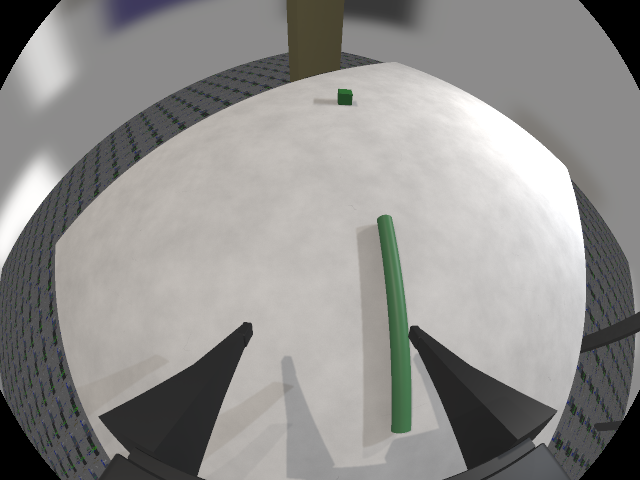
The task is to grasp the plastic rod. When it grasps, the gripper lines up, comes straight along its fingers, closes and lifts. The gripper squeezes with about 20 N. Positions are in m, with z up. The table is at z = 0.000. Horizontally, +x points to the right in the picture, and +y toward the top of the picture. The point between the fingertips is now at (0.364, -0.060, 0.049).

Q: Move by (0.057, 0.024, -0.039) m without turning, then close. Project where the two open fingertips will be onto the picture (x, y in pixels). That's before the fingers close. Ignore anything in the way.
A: (335, 308) and (444, 304)

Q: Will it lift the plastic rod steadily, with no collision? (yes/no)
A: yes

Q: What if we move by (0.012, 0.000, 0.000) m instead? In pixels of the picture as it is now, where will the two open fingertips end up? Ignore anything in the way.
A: (270, 329) and (424, 329)

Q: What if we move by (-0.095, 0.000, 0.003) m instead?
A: (142, 310) and (263, 333)
